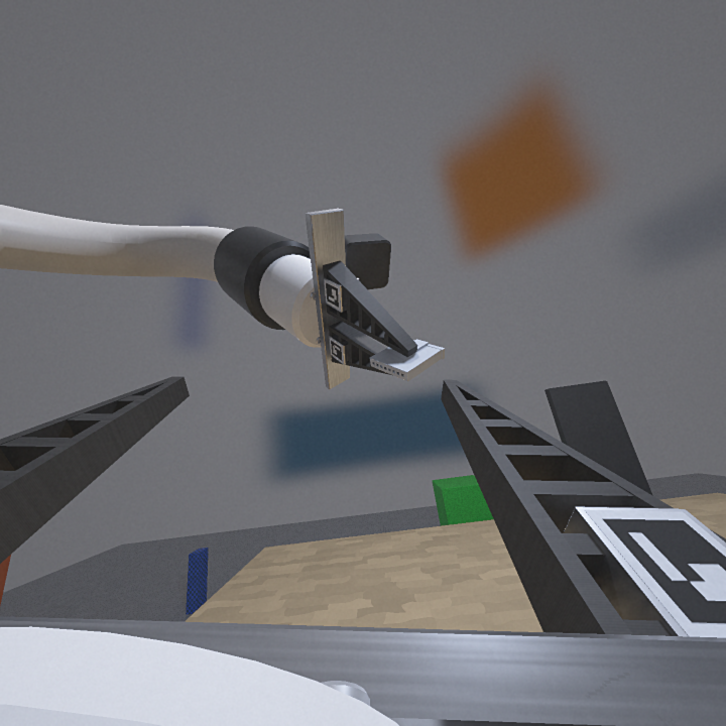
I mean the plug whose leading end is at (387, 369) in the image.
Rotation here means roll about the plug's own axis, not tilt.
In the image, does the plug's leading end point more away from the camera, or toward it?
Toward
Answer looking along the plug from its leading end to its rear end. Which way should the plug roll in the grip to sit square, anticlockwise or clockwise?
Clockwise
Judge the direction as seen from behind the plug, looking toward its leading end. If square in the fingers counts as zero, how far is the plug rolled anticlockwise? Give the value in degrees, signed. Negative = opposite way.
-13
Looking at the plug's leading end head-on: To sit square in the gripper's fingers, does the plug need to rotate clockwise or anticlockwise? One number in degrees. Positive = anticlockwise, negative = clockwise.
-13
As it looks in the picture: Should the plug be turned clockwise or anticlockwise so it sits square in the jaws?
Clockwise
